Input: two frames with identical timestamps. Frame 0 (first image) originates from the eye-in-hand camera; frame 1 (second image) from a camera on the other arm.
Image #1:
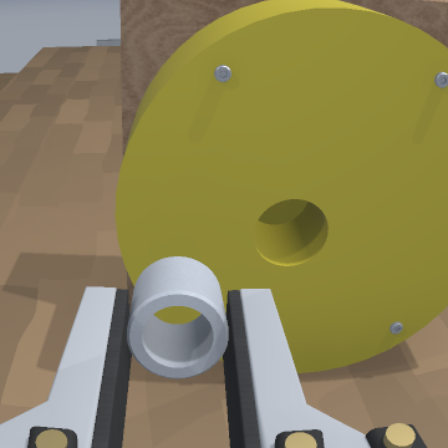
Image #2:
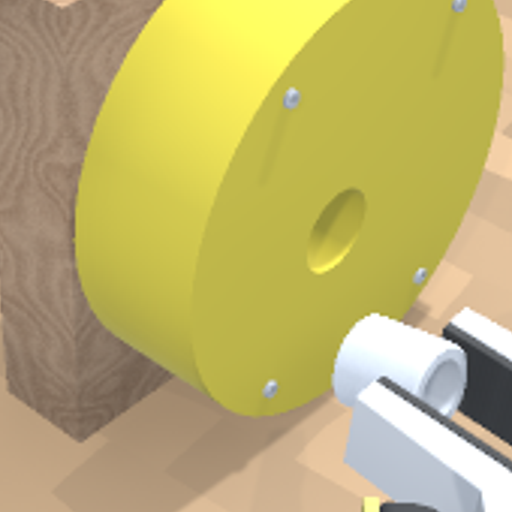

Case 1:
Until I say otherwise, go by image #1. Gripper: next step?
Tilt the grasped bushing's rear end 3° left and 11° away from the camera, pivoting on its leading end. Move the grasped bushing 30.9 mm right and 7.7 mm away from the camera. Then slide it straight in.
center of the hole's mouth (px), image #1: (291, 233)
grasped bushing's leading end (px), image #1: (177, 297)
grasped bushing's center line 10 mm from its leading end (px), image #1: (177, 316)
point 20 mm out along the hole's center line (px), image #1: (304, 271)
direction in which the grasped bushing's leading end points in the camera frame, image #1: [0.00, -0.13, 0.99]
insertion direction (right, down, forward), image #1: [0.01, -0.31, 0.95]
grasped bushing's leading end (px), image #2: (363, 360)
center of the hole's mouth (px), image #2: (336, 230)
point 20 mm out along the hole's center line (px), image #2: (405, 269)
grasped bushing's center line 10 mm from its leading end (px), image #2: (402, 376)
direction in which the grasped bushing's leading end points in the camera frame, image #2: [-0.75, -0.33, 0.58]
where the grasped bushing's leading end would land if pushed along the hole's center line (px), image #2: (245, 289)
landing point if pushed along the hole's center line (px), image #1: (178, 230)
